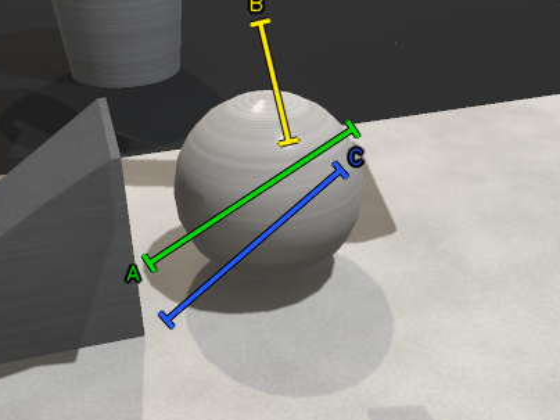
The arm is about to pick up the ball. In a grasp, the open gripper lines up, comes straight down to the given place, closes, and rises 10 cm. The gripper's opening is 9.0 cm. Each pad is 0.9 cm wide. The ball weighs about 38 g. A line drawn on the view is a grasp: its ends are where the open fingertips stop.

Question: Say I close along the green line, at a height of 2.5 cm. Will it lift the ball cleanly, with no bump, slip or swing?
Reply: Yes.
